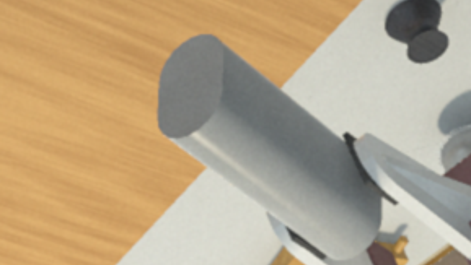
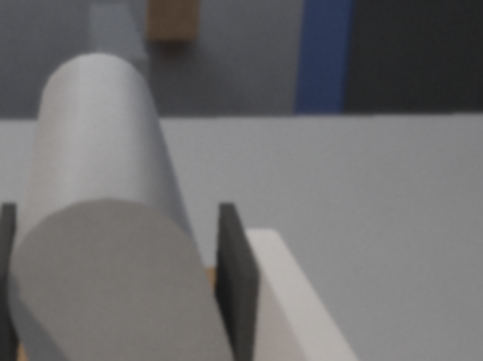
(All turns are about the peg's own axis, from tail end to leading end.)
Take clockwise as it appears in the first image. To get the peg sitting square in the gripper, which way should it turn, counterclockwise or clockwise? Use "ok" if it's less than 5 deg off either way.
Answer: counterclockwise
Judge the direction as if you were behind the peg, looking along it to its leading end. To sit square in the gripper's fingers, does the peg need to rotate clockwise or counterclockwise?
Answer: clockwise
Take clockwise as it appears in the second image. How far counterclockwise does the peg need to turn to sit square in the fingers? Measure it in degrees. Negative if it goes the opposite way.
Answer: -17.7
